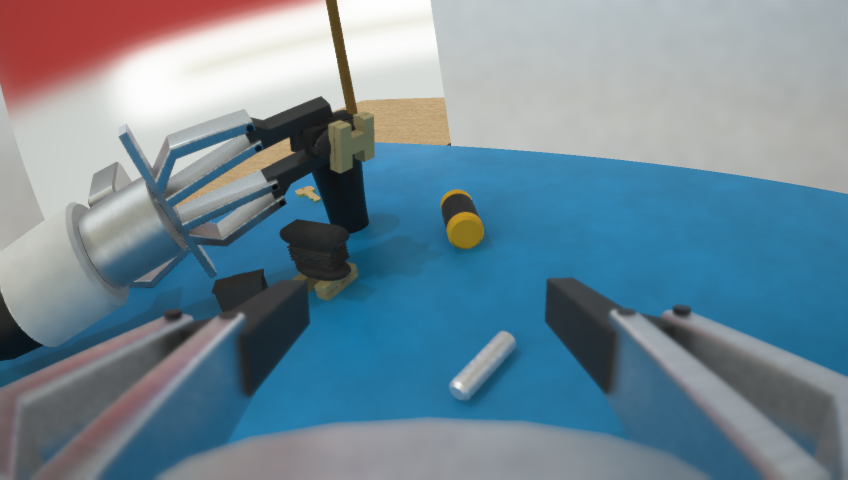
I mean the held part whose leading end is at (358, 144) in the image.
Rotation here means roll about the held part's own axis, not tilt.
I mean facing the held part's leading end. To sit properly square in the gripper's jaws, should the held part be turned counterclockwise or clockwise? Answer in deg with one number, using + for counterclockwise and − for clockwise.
+16

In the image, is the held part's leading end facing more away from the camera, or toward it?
toward

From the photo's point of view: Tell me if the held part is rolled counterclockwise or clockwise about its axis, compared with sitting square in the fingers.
clockwise
